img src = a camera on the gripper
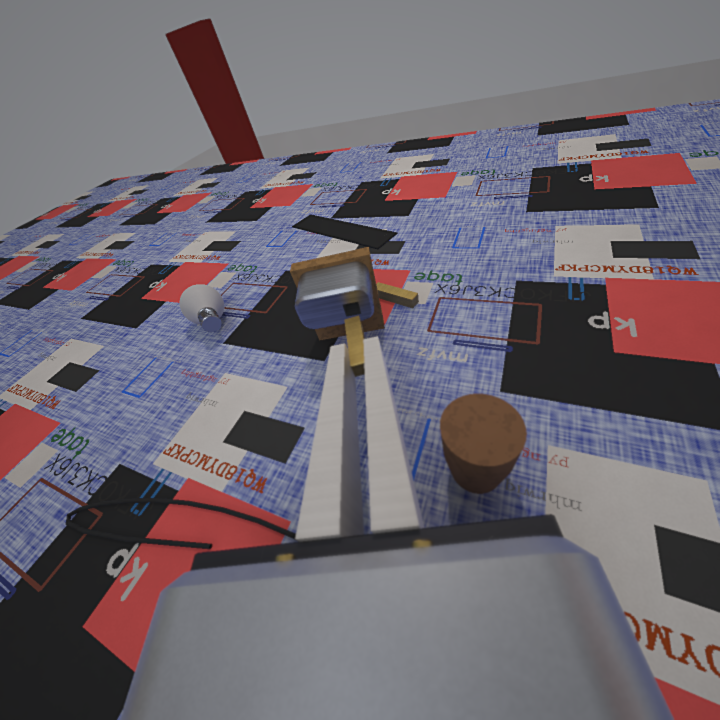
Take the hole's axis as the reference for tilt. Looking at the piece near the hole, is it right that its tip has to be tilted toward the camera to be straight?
Yes
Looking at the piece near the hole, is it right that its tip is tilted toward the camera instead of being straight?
No
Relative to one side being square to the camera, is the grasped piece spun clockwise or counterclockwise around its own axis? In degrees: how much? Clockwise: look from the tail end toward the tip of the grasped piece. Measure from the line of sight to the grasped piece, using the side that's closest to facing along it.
counterclockwise, 8°
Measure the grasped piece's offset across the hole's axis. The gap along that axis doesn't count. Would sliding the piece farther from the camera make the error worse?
Yes
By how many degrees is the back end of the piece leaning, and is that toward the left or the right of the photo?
4°, toward the right.
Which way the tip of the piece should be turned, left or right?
It should be turned to the right.
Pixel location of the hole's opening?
x=352, y=309
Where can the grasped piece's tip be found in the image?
x=353, y=323
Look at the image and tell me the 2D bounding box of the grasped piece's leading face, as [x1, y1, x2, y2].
[344, 315, 362, 330]
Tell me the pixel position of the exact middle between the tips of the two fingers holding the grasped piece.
x=358, y=352
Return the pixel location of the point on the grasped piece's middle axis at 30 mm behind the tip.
x=360, y=362
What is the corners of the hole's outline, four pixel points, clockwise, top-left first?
x=342, y=304, x=358, y=301, x=361, y=313, x=346, y=316
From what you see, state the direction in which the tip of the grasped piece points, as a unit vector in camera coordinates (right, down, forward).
[-0.11, -0.68, 0.73]
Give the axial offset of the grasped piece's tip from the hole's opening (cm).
0.69 cm
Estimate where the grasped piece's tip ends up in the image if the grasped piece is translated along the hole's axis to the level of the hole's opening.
x=353, y=314
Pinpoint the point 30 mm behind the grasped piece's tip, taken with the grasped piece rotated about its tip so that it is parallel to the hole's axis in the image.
x=355, y=366
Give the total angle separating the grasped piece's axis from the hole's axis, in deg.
6°
